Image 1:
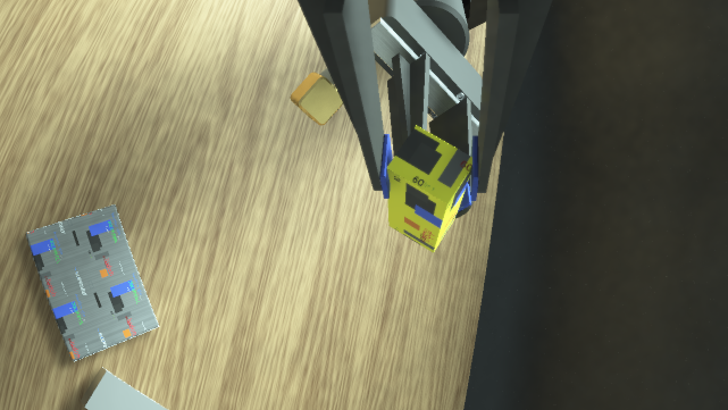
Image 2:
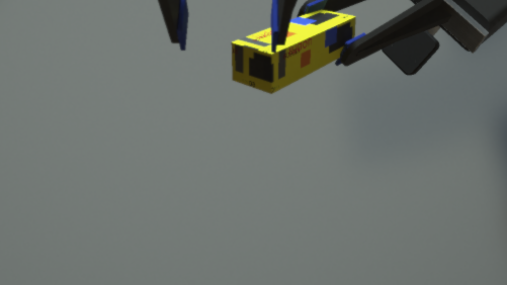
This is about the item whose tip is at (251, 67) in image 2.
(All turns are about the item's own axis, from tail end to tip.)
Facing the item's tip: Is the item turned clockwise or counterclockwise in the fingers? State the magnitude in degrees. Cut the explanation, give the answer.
counterclockwise, 29°
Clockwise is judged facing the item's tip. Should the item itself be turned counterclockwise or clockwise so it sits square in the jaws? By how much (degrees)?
clockwise, 29°
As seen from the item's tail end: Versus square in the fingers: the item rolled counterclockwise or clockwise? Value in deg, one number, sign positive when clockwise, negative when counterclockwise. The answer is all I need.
29
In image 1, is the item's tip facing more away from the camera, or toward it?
away
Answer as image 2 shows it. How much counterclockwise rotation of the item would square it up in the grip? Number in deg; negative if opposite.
-29
